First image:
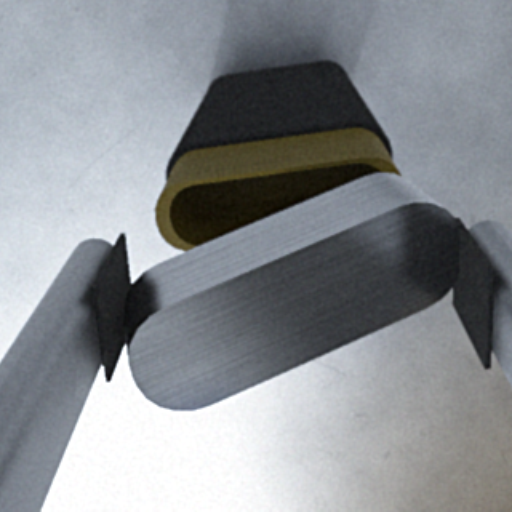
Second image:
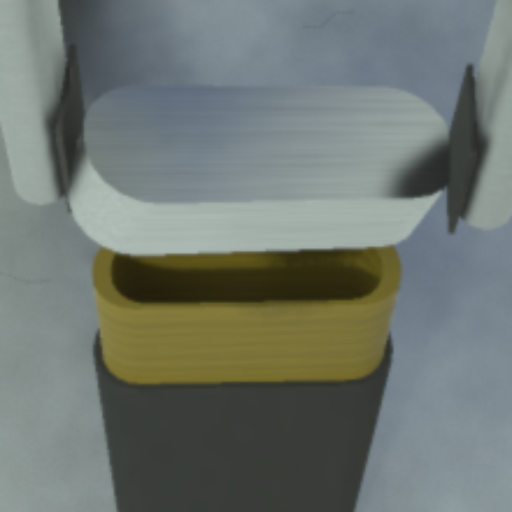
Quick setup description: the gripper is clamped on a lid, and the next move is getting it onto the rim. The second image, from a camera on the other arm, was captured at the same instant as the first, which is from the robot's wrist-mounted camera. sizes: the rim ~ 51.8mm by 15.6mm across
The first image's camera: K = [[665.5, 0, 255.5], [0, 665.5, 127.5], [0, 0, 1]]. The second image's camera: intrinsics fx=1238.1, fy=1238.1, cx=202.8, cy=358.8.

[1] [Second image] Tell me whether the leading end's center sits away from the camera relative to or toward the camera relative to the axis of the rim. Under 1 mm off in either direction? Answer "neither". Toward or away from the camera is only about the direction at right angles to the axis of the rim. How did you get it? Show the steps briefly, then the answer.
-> The second image: leading end at x=250, y=195, rim at x=246, y=268
The first image: leading end at x=280, y=265, rim at x=278, y=205
Let g be the gap along the axis, d the offset away from the second image's camera, and s the offset to the right in the second image
s ≈ 0.0 mm
In the second image it looks 10.9 mm out along the axis: 0.58 g + 0.82 d = 10.9
In the first image it looks 10.4 mm out along the axis: 0.35 g - 0.94 d - 0.05 s = 10.4
Solving: g = 22.6 mm, d = -2.7 mm
=> Toward
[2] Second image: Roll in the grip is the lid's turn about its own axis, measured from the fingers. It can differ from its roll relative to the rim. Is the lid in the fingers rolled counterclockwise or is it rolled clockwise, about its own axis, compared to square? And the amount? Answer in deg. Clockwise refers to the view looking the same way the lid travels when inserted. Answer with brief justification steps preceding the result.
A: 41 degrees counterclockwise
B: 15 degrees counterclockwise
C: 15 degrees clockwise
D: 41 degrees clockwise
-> Across its leading end, its midline runs from x=69, y=199 to x=415, y=192
Square in the fingers, that would run from x=68, y=157 to x=421, y=231
So it's rolled about 15° counterclockwise
=> B
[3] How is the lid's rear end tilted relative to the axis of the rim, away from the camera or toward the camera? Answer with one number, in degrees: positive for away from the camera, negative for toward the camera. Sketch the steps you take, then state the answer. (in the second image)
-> Leading end at x=250, y=195
10 mm back along its center line: x=269, y=157
If it were straight, that would be at x=252, y=151
The difference has a component of 3.3 px toward the camera
At about 5.36 px/mm, that's 3.3 / 5.36 = 0.6 mm
Its rear end leans asin(0.6 / 10) = 3° that way, so its leading end points away from the camera
=> -3
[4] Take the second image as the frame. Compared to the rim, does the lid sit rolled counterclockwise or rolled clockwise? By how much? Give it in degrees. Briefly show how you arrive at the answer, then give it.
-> Across its leading end, its midline runs from x=69, y=199 to x=415, y=192
Matched to the rim, that would run from x=67, y=170 to x=420, y=219
So it's rolled about 10° counterclockwise
=> Counterclockwise, 10 degrees
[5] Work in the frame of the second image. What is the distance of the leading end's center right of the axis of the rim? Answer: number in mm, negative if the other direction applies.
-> 0.0
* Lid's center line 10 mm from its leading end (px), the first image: x=296, y=294
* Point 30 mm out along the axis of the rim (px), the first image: x=279, y=270
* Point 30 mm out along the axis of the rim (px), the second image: x=252, y=149
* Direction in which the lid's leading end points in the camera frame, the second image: [-0.25, 0.43, 0.87]
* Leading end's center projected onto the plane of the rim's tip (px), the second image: x=246, y=281
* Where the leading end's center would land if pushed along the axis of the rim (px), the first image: x=279, y=217
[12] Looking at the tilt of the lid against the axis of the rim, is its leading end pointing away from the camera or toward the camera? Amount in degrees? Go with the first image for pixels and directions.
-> Toward, 3 degrees
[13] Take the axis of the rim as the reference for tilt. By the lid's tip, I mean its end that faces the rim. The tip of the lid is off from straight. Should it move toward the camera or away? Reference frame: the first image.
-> away
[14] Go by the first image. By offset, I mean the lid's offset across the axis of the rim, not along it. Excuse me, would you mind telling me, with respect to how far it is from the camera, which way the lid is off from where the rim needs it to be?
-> Too far from the camera
